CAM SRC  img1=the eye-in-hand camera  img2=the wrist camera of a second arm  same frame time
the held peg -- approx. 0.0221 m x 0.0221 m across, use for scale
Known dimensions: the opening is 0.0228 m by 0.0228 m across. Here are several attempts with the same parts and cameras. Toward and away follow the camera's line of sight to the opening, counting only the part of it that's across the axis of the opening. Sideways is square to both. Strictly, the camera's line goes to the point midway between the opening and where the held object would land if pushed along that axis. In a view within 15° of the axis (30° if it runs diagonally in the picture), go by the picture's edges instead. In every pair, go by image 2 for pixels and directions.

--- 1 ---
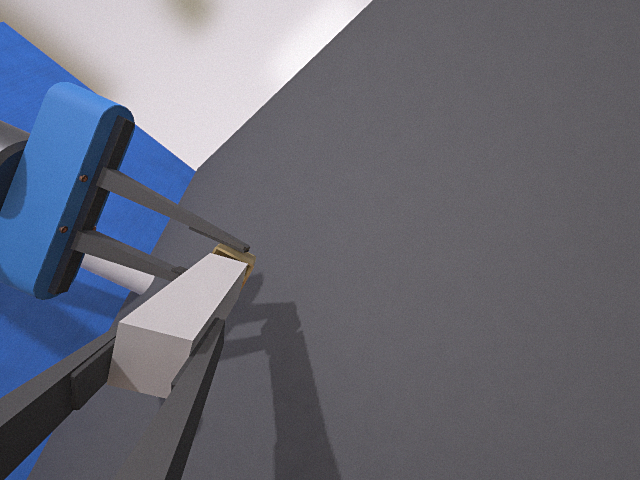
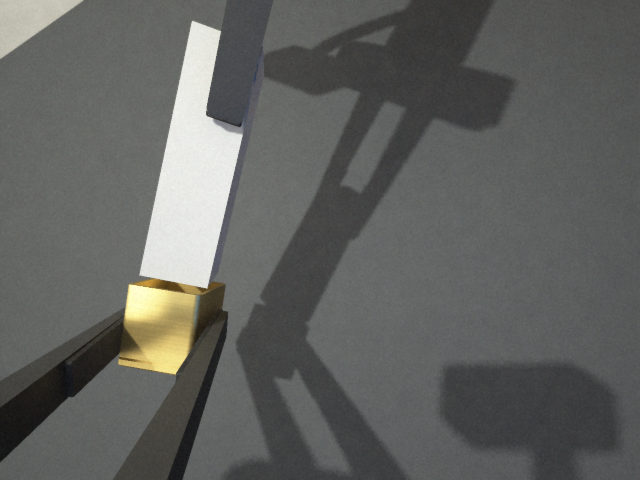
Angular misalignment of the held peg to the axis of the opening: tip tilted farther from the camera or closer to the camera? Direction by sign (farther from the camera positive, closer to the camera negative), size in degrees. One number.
6.7
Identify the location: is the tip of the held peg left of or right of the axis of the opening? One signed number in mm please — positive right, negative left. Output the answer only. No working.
0
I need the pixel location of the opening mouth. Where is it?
(182, 283)
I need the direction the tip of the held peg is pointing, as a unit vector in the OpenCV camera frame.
[-0.25, 0.96, 0.09]

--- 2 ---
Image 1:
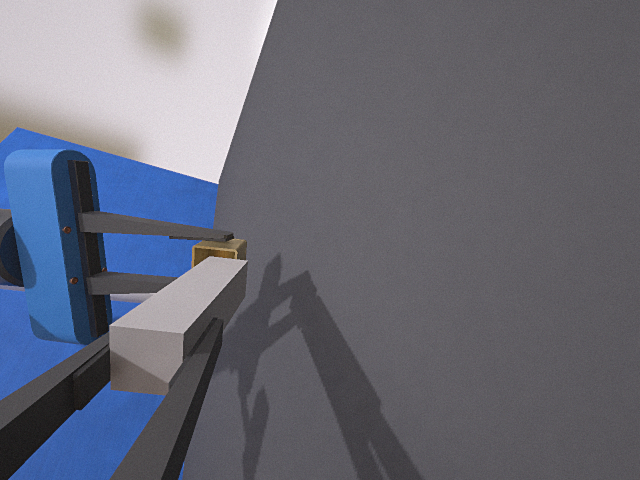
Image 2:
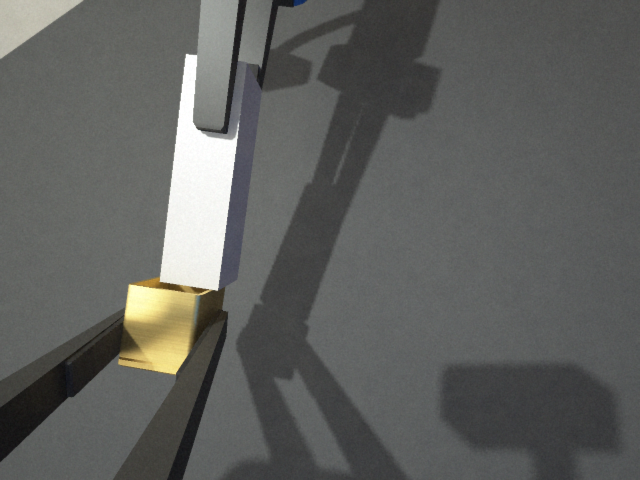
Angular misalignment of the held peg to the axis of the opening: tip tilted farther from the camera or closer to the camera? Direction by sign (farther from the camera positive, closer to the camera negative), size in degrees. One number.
1.6
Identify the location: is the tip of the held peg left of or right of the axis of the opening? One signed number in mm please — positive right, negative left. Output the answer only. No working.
7
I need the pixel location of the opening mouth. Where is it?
(182, 283)
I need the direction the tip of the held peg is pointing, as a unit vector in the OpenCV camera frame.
[-0.14, 0.99, 0.05]

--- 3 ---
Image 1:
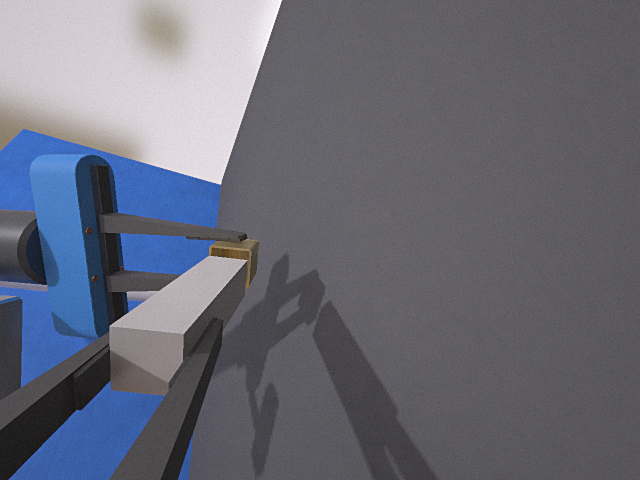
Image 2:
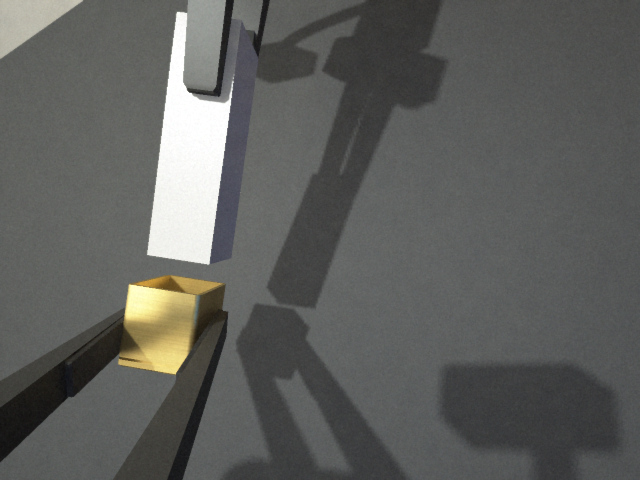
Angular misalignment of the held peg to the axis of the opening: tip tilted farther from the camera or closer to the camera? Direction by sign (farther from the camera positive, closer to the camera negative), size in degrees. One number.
1.5
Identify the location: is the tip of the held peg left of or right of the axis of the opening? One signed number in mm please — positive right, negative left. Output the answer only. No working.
2
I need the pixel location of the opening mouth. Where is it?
(182, 283)
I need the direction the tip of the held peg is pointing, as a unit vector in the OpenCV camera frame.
[-0.15, 0.99, 0.04]
